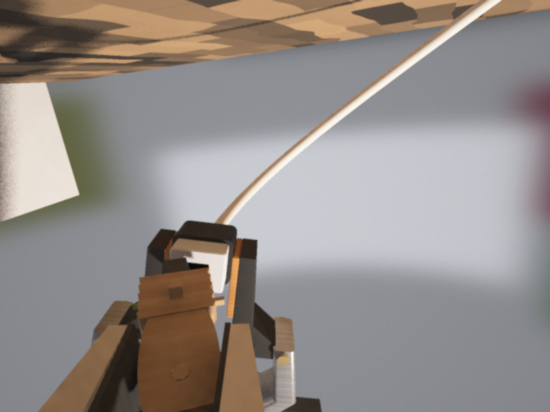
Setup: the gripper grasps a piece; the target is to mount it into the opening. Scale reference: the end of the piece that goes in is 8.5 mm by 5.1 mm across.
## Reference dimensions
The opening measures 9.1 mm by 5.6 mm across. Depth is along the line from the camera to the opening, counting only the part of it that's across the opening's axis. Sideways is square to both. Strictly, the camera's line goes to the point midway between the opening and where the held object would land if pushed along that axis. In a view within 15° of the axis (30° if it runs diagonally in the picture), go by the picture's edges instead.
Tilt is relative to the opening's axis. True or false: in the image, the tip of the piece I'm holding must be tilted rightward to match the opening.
True
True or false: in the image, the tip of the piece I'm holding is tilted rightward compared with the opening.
False
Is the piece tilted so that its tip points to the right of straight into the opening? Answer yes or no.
no
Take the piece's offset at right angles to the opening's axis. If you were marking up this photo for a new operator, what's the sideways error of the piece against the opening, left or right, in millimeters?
Left, 7 mm
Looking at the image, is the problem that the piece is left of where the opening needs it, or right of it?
It's left of it.
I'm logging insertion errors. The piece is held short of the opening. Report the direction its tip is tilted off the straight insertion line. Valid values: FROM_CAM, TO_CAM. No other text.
TO_CAM
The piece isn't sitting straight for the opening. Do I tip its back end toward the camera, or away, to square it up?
Toward
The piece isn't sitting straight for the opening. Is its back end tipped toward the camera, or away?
Away
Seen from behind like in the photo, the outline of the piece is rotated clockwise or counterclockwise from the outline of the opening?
counterclockwise
